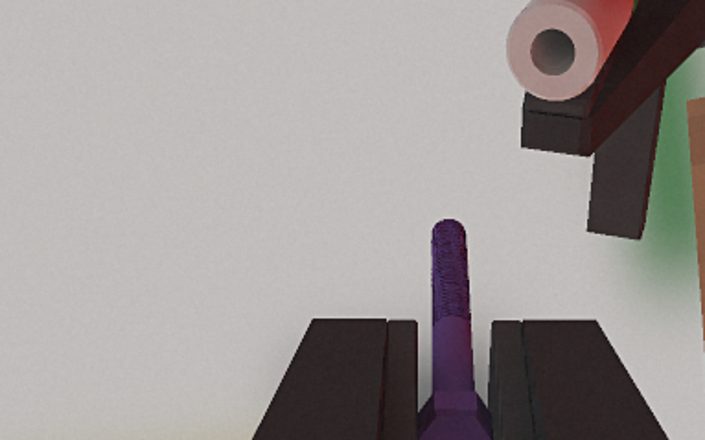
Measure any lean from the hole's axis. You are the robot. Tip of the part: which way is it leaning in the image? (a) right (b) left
b
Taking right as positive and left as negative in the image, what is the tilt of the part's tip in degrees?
-18°
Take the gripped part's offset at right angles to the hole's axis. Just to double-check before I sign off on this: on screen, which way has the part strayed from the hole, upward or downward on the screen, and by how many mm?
Downward, 7.9 mm
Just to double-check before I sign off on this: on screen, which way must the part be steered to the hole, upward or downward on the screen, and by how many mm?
Upward, 7.9 mm
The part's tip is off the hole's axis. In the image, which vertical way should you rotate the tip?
Down
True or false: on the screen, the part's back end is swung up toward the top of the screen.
False
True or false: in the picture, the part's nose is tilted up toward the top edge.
True
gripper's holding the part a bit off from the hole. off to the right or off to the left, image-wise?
to the left
